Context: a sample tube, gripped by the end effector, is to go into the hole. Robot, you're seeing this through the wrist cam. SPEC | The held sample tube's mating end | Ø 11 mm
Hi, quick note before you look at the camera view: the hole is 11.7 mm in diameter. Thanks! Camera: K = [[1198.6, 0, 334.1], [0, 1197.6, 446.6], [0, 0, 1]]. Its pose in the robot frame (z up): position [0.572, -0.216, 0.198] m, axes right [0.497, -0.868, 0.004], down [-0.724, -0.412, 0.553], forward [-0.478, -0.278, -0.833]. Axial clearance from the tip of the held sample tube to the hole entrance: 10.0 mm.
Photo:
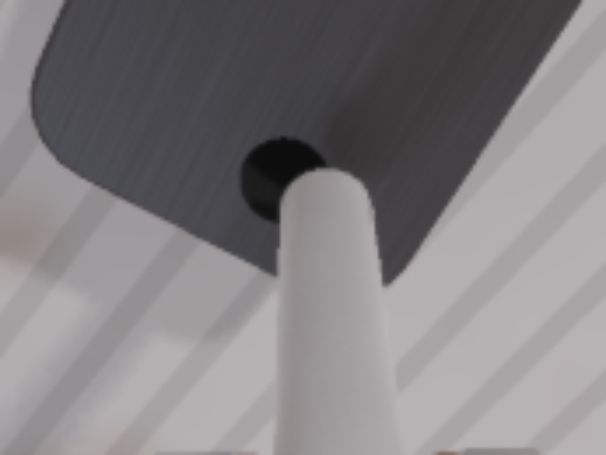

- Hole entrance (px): (284, 181)
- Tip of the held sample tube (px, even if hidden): (326, 210)
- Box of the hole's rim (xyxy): [239, 137, 330, 224]
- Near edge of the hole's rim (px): (286, 137)
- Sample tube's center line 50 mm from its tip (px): (338, 435)
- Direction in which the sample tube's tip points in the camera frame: [-0.03, -0.55, 0.83]
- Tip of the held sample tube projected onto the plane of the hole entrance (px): (326, 179)
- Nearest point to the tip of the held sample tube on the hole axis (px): (282, 212)

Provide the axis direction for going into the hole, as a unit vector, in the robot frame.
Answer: [0.00, 0.00, -1.00]

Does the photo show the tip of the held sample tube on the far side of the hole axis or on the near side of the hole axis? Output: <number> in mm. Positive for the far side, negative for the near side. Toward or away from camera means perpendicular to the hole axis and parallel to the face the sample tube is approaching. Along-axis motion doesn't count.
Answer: -1

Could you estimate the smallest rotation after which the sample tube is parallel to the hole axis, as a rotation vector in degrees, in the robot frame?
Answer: [-1, -1, 0]

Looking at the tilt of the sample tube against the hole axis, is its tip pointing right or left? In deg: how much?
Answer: Left, 1°

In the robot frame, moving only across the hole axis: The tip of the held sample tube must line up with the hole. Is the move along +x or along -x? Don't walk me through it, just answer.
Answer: -x

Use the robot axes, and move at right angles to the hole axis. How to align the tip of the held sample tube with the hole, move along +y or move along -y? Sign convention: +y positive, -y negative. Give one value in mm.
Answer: 4

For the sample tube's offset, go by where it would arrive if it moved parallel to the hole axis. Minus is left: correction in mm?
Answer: -5 mm

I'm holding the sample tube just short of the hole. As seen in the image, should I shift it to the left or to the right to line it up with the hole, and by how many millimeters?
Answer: To the left, 5 mm
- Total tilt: 1°
